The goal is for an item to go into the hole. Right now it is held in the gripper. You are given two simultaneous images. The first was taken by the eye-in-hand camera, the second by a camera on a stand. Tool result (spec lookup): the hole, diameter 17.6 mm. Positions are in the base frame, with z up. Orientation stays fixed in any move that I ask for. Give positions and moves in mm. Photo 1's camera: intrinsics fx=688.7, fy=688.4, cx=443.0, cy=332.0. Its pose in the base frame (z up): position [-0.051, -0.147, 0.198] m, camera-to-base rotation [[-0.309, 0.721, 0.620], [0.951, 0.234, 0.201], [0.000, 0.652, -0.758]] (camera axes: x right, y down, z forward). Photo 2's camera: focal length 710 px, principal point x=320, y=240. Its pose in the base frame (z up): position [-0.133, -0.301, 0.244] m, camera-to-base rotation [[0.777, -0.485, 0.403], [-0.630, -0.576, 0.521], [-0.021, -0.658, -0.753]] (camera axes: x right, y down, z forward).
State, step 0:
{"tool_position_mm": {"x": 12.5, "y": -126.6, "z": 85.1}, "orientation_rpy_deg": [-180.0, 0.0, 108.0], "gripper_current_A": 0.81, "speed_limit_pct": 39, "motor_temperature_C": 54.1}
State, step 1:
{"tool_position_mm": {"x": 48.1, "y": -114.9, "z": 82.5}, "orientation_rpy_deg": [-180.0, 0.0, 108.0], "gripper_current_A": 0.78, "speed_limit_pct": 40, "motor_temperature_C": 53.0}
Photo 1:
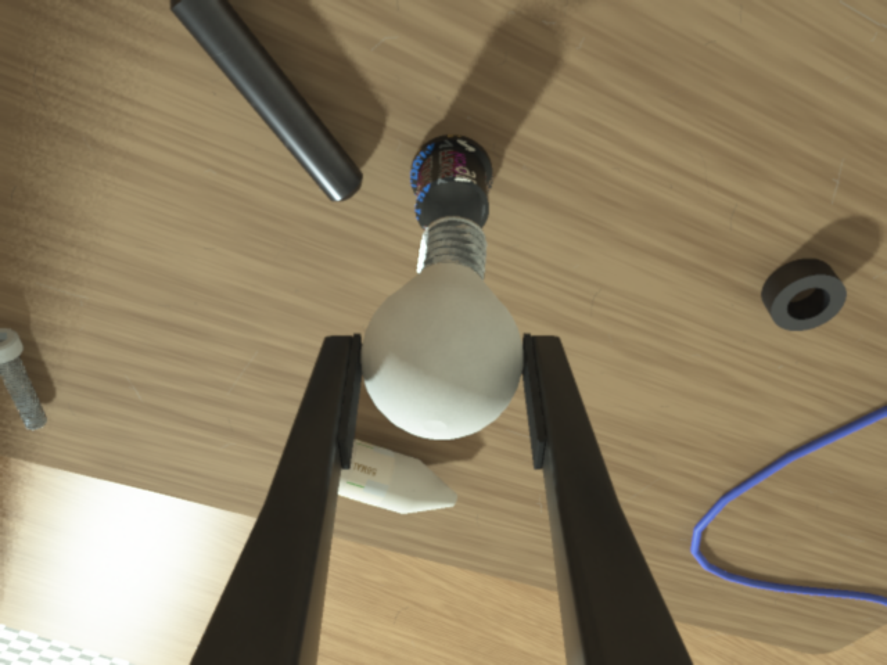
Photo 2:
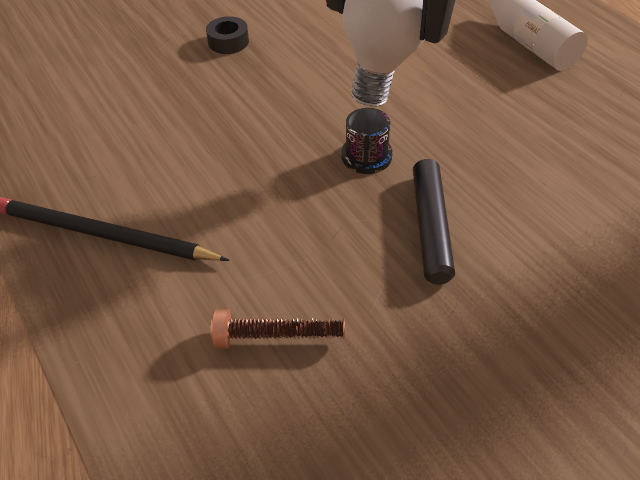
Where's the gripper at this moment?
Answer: {"x": 48.1, "y": -114.9, "z": 82.5}
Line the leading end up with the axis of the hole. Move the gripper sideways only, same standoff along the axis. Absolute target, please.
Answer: {"x": 47.7, "y": -115.6, "z": 82.5}
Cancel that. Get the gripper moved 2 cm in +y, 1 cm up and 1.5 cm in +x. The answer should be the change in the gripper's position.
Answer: {"x": 15.0, "y": 20.0, "z": 10.0}
